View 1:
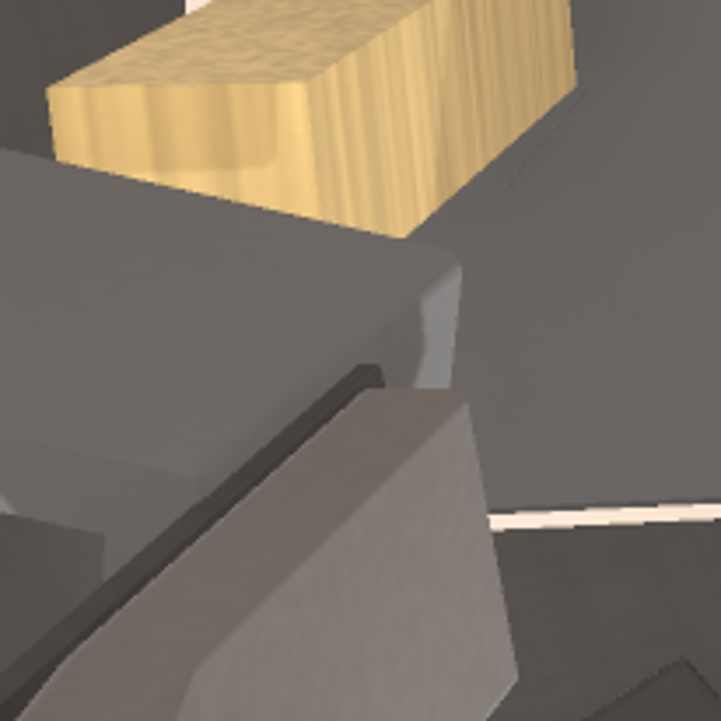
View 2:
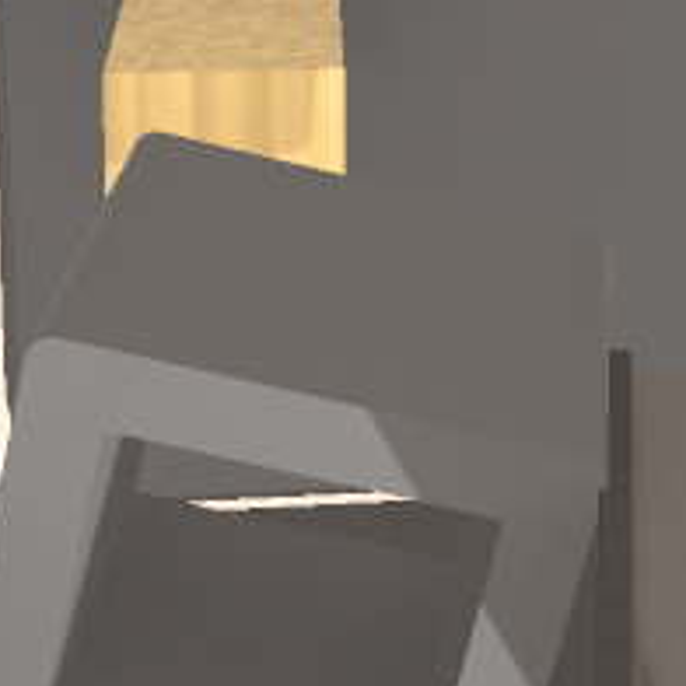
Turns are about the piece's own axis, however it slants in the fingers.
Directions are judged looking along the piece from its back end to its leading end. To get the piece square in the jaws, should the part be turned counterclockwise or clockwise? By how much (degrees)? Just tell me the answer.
counterclockwise, 15°
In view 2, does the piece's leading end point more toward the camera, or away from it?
away
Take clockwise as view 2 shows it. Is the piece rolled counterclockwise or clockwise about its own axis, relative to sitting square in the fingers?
clockwise
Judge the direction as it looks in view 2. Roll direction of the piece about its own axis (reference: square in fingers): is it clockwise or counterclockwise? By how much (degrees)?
clockwise, 15°
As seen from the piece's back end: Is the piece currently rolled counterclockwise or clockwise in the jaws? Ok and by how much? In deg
clockwise, 15°
